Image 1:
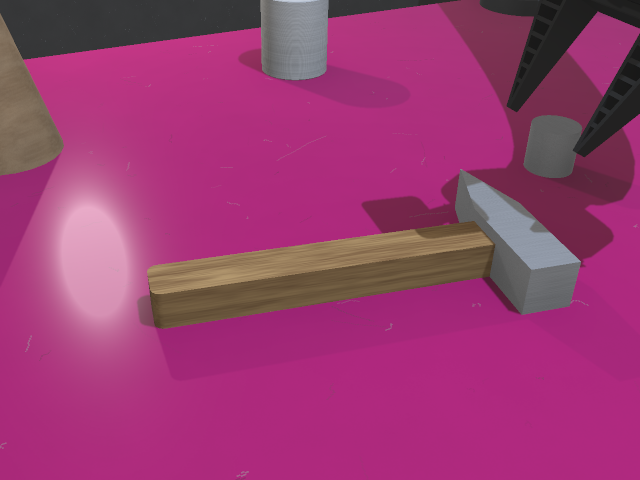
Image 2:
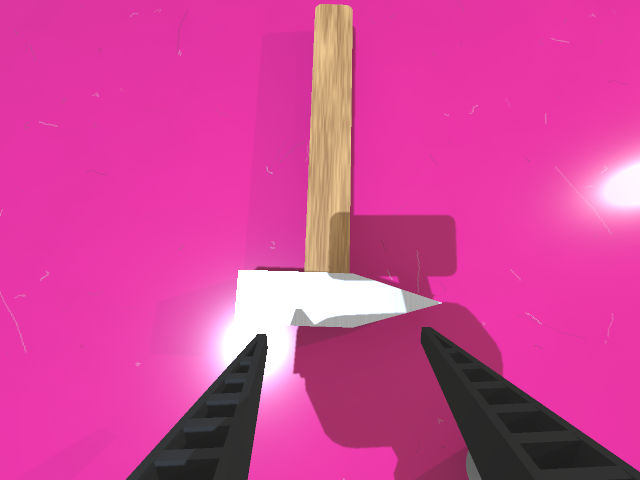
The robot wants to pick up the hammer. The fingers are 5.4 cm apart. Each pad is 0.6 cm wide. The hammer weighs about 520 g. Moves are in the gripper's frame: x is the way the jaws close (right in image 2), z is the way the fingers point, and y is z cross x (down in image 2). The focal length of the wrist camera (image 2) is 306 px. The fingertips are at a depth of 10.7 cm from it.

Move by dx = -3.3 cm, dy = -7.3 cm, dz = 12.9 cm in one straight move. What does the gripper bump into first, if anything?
The hammer
